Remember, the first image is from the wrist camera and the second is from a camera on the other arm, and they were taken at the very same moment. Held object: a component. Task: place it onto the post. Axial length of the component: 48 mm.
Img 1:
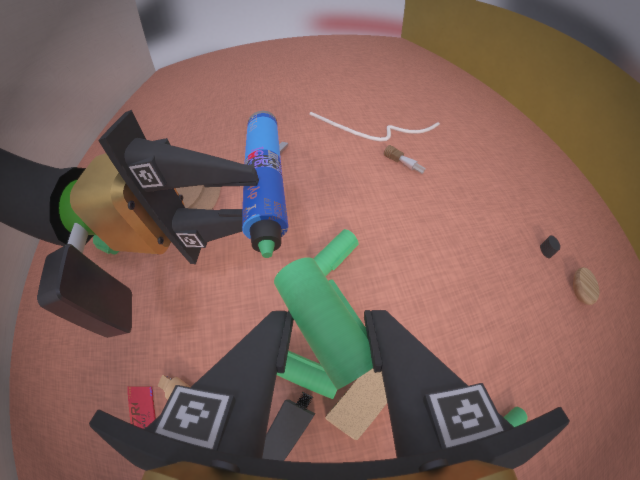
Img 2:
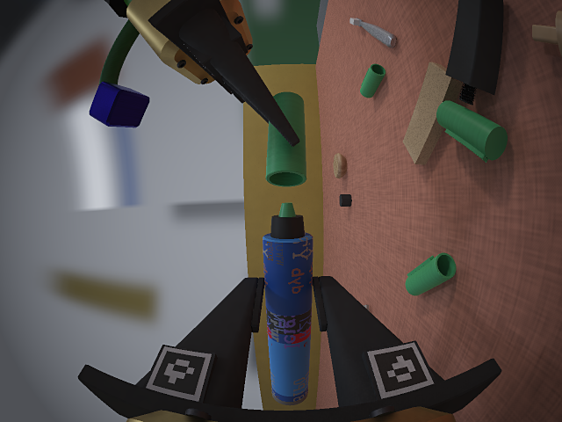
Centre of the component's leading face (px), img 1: (294, 272)
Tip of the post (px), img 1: (267, 255)
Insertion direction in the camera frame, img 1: [-0.18, -0.83, 0.52]
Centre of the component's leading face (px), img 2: (286, 179)
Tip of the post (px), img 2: (287, 203)
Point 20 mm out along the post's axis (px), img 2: (286, 155)
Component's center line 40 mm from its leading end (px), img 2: (286, 113)
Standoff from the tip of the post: 10.5 mm
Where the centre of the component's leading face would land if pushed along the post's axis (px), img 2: (286, 201)
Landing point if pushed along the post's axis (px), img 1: (291, 250)
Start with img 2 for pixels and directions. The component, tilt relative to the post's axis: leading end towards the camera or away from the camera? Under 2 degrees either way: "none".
Towards
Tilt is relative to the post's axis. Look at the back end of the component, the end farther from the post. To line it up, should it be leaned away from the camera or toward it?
Toward it
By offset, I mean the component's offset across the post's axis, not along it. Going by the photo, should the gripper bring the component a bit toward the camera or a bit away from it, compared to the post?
A bit toward the camera, 10.8 mm.
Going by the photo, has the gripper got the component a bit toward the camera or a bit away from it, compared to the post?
A bit away from the camera, 10.8 mm.
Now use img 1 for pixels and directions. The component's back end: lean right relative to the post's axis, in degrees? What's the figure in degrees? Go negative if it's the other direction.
+21
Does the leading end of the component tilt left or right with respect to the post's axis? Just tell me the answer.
Left
